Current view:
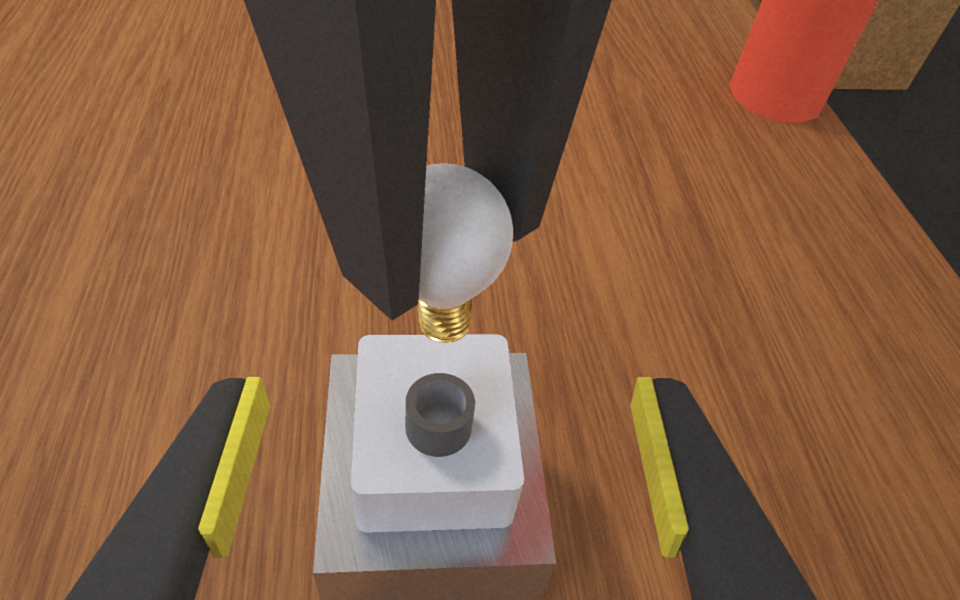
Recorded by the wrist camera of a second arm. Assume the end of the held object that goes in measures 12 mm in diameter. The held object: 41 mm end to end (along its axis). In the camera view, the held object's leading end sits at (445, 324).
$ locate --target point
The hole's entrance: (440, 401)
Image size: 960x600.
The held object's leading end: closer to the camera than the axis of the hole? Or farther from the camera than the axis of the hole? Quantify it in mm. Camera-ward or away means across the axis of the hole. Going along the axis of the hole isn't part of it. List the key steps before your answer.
Leading end at (445, 324), hole at (440, 401)
Gap along the axis ≈ 32.4 mm
Pushed straight in, it lands at (439, 401)
Its miss has a component of 0.1 px farther from the camera
Scale that way ≈ 3.21 px/mm
Offset = 0.1 / 3.21 = 0.0 mm
Answer: 0.0 mm
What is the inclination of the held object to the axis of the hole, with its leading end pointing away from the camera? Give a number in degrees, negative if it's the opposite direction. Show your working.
Leading end at (445, 324)
30 mm back along its center line: (443, 225)
If it were straight, that would be at (452, 227)
The difference has a component of 1.7 px farther from the camera
At about 3.47 px/mm, that's 1.7 / 3.47 = 0.5 mm
Its tail end leans asin(0.5 / 30) = 1° that way, so its leading end points closer to the camera
Answer: -1
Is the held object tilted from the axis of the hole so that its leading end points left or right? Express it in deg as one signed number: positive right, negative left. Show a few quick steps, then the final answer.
Leading end at (445, 324)
30 mm back along its center line: (443, 225)
If it were straight, that would be at (452, 227)
The difference has a component of 8.7 px left
At about 5.09 px/mm, that's 8.7 / 5.09 = 1.7 mm
Its tail end leans asin(1.7 / 30) = 3° that way, so its leading end points right
Answer: 3
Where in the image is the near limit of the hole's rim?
(438, 423)
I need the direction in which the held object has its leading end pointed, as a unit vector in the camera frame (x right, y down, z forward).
[-0.02, 0.67, 0.74]
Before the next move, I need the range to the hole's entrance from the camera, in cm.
18.5 cm
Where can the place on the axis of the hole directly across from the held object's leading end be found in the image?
(446, 324)
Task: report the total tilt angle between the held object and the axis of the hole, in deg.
3°
